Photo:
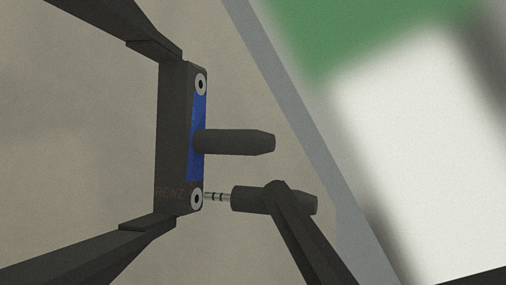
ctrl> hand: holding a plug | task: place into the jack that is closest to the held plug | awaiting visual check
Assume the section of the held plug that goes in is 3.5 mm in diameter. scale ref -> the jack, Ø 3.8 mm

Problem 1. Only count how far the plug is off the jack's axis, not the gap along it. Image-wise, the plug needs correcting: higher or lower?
Lower
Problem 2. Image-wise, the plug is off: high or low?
High
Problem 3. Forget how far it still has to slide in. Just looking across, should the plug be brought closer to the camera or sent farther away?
closer
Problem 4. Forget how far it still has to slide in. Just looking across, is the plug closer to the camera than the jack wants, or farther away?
farther away
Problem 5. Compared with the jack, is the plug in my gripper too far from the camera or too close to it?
It's too far from the camera.
